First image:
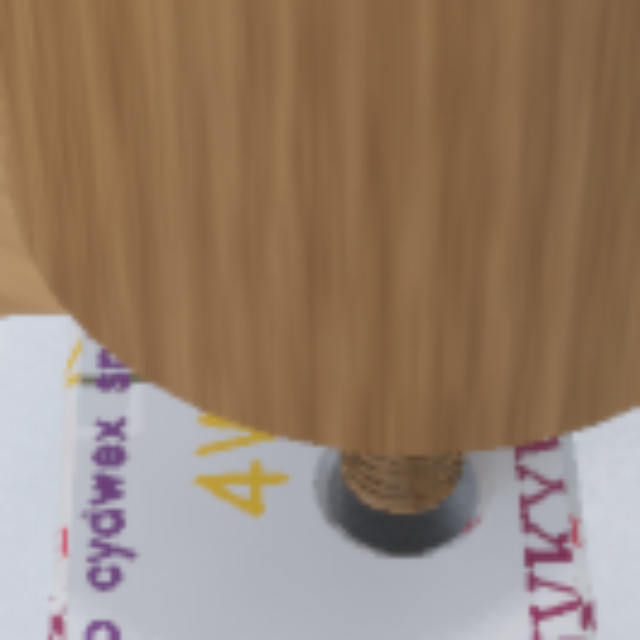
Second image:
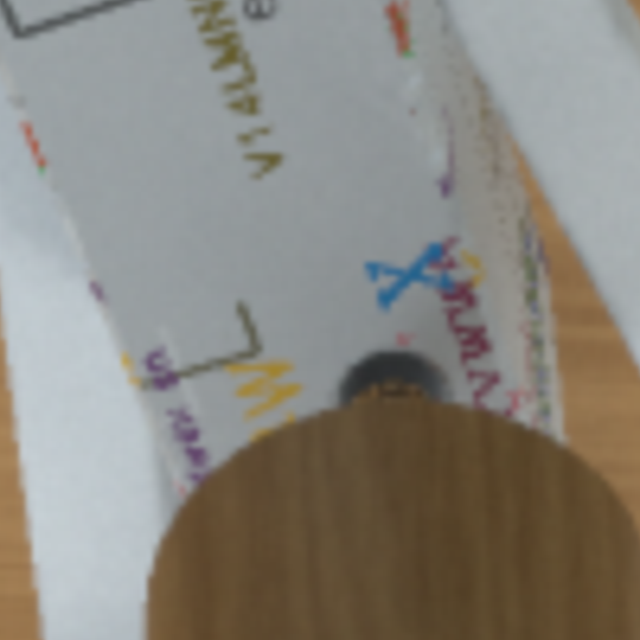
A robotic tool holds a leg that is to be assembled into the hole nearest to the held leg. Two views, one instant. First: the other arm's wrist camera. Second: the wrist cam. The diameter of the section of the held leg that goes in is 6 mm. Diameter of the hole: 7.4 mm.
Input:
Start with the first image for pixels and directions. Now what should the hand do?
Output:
It's lined up and straight, so guide it straight in.
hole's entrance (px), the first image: [402, 482]
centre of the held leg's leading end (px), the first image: [401, 465]
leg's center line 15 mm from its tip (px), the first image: [406, 257]
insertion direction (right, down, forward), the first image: [0.06, 0.65, 0.76]
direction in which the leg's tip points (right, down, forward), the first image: [0.06, 0.65, 0.76]
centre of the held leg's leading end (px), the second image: [391, 416]
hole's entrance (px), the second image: [391, 402]
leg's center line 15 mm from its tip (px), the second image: [395, 544]
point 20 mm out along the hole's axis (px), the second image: [397, 573]
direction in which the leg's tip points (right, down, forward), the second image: [0.03, -0.72, 0.70]
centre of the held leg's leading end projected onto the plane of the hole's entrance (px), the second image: [391, 403]
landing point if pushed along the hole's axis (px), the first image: [401, 484]
